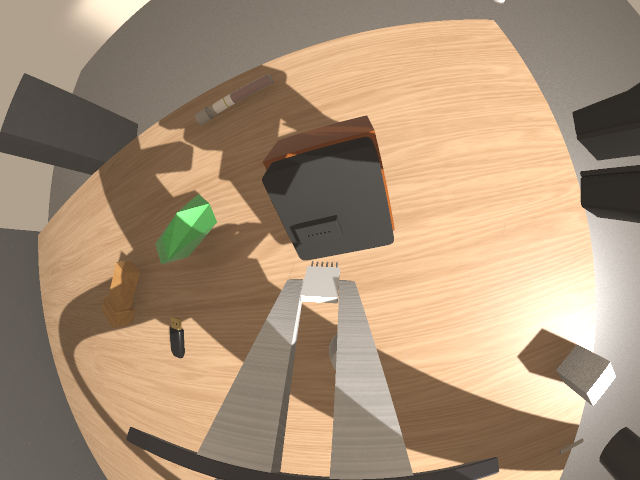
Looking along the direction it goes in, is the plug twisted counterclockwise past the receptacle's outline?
No.
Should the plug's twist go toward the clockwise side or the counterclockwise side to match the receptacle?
counterclockwise
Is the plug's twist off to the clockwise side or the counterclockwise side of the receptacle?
clockwise
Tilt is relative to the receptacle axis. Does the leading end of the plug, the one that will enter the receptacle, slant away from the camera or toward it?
away
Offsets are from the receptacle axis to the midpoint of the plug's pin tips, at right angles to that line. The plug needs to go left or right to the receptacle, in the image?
Left
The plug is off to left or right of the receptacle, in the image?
Right
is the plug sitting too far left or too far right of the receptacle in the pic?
too far right
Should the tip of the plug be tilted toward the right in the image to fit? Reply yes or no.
no
